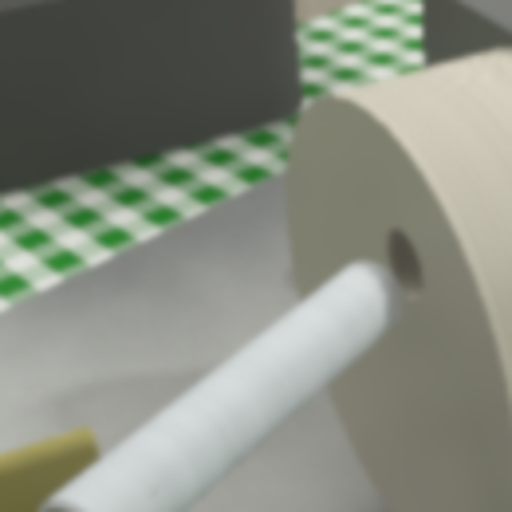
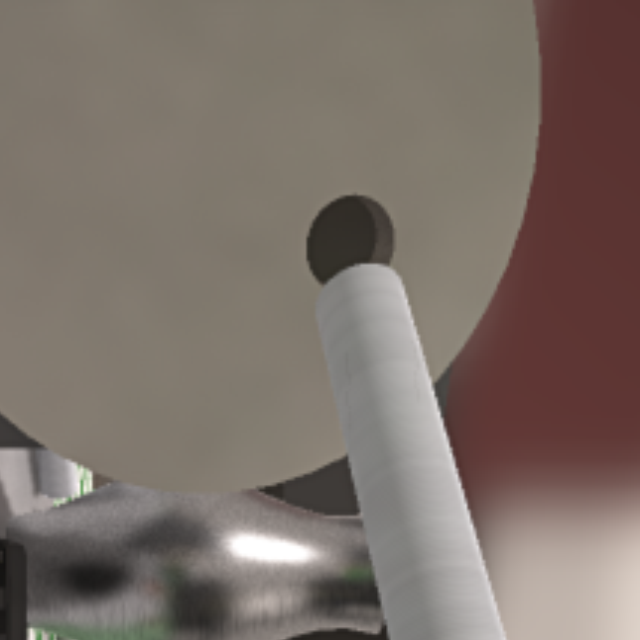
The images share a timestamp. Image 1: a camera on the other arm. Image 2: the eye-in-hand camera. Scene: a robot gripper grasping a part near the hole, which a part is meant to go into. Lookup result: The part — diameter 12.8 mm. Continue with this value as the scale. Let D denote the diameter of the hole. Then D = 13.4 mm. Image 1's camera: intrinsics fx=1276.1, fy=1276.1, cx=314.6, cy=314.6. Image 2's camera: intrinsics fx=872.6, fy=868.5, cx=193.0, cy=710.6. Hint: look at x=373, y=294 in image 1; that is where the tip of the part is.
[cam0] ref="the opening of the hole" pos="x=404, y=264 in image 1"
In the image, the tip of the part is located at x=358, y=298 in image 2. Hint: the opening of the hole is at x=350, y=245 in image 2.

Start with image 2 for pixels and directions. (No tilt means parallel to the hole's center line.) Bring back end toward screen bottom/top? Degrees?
Toward screen top, 34.0°

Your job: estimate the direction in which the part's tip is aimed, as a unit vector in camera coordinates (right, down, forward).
[-0.10, -0.90, 0.41]

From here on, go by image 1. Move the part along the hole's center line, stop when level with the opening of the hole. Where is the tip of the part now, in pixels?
x=421, y=278

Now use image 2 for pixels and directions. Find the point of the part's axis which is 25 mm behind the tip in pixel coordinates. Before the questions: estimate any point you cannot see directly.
x=392, y=429

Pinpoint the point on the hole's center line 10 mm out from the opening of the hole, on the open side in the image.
x=360, y=249

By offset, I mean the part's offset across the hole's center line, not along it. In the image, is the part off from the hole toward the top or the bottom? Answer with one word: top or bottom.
bottom

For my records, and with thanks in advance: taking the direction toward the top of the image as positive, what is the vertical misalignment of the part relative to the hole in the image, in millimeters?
-6.3 mm

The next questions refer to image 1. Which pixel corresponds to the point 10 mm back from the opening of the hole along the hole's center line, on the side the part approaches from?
x=354, y=280

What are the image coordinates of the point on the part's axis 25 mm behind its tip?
x=296, y=358

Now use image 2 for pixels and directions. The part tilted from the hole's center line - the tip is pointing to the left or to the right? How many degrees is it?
6.7 degrees left

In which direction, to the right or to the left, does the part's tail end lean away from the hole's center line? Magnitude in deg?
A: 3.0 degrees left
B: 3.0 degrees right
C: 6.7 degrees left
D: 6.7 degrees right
D

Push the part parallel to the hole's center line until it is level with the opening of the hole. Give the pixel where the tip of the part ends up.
x=349, y=291
